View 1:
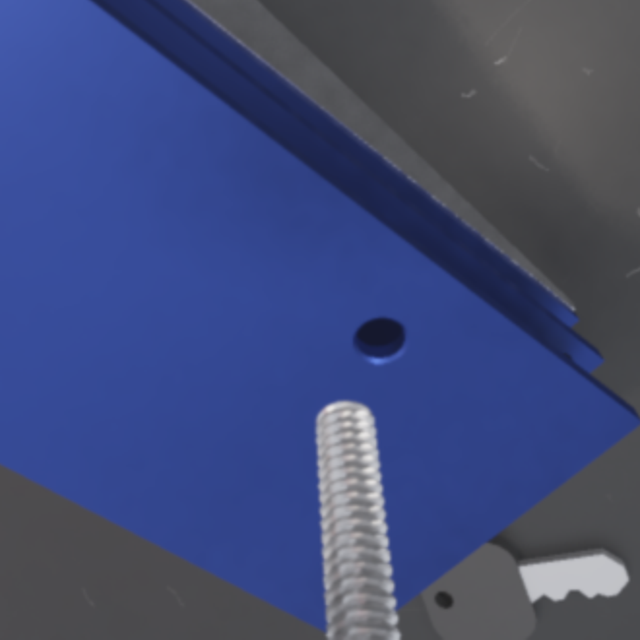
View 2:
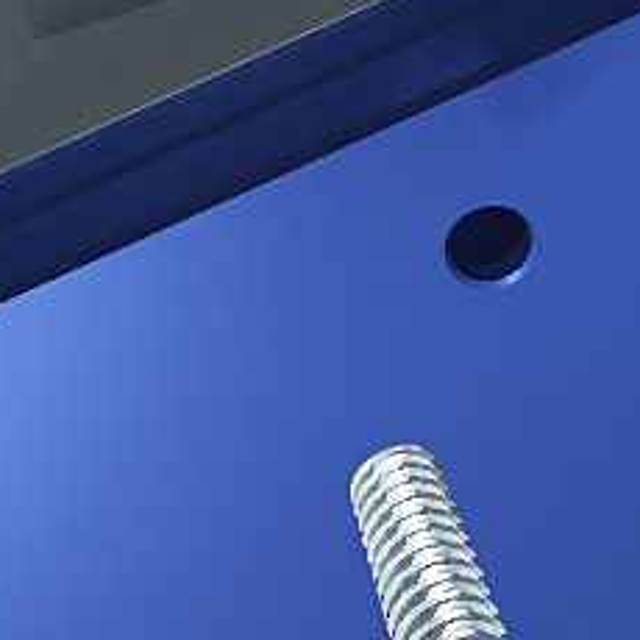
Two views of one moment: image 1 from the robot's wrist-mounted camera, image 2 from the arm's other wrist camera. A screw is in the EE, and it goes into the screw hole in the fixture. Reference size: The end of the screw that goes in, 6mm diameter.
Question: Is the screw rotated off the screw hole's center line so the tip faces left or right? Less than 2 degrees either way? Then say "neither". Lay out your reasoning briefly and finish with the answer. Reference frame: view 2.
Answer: Tip at (394, 478)
10 mm back along its center line: (439, 610)
If it were straight, that would be at (406, 607)
The difference has a component of 31.3 px right
At about 18.21 px/mm, that's 31.3 / 18.21 = 1.7 mm
Its tail end leans asin(1.7 / 10) = 10° that way, so its tip points left
Final answer: Left

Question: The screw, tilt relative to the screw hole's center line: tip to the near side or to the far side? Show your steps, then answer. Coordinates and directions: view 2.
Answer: Tip at (394, 478)
10 mm back along its center line: (439, 610)
If it were straight, that would be at (406, 607)
The difference has a component of 13.1 px to the far side
At about 13.91 px/mm, that's 13.1 / 13.91 = 0.9 mm
Its tail end leans asin(0.9 / 10) = 5° that way, so its tip points to the near side
Final answer: Near side

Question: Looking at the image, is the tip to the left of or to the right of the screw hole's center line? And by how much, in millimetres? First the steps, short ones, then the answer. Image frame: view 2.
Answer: Tip at (394, 478), screw hole at (491, 247)
Gap along the axis ≈ 22.4 mm
Pushed straight in, it lands at (376, 282)
Its miss has a component of 119.4 px left
Scale that way ≈ 12.26 px/mm
Offset = 119.4 / 12.26 = 9.7 mm
Final answer: 9.7 mm left

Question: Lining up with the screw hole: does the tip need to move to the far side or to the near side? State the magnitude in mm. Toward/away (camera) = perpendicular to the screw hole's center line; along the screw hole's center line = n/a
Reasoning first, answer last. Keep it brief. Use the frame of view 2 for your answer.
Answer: View 2: tip at (394, 478), screw hole at (491, 247)
View 1: tip at (344, 417), screw hole at (380, 340)
Let g be the gap along the axis, d the offset away from view 2's camera, and s the offset to the right in view 2
s ≈ -9.7 mm
In view 2 it looks 12.0 mm out along the axis: 0.53 g + 0.84 d + 0.08 s = 12.0
In view 1 it looks -5.0 mm across the axis (right is positive): -0.91 d + 0.42 s = -5.0
Solving: g = 22.5 mm, d = 1.0 mm
Final answer: 1.0 mm to the near side
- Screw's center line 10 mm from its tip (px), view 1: (352, 510)
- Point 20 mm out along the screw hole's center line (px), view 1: (399, 452)
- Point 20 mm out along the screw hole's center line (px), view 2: (535, 407)
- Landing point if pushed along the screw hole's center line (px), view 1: (335, 296)

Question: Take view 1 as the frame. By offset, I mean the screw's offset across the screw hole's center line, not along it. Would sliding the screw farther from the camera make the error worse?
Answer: No

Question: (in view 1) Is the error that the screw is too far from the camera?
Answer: No
